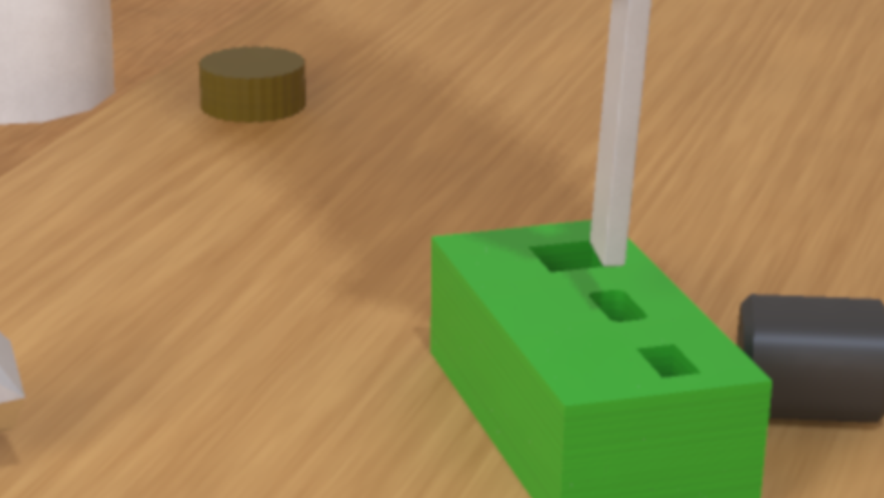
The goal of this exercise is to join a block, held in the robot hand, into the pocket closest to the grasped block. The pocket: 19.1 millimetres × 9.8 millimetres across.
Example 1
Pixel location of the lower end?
(607, 255)

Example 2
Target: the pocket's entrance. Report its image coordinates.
(617, 305)

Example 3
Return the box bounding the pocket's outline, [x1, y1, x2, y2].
[585, 288, 650, 323]

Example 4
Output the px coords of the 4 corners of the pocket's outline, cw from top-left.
(585, 292), (622, 288), (650, 318), (612, 323)

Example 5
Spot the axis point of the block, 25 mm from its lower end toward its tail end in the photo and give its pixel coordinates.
(616, 158)

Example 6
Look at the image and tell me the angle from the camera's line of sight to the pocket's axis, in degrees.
67

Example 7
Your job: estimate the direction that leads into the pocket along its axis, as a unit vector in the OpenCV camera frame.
[0.01, 0.88, 0.47]

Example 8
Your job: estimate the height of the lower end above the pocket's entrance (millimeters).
14

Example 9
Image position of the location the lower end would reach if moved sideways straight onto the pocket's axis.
(620, 252)

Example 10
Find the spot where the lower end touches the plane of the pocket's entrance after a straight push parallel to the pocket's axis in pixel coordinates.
(604, 308)

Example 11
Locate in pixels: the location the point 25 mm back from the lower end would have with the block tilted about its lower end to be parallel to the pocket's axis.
(612, 156)

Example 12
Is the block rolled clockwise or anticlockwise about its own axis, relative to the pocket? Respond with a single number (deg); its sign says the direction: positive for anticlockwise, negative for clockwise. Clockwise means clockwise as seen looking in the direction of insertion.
-7

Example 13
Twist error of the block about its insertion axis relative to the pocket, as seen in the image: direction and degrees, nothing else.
clockwise 7°

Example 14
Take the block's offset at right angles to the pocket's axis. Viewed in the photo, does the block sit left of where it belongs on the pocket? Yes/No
Yes

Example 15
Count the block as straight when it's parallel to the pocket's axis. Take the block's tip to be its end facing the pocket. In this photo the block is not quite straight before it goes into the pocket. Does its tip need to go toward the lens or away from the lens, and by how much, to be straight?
Toward the lens, 2°

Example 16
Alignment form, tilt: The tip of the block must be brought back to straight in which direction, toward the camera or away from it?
The tip must be brought back 2° toward the camera.

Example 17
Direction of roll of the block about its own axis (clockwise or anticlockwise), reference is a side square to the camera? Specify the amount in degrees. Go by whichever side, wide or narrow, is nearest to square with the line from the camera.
16° anticlockwise

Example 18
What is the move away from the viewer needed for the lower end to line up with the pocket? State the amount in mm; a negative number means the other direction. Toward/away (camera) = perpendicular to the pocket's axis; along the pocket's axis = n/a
2
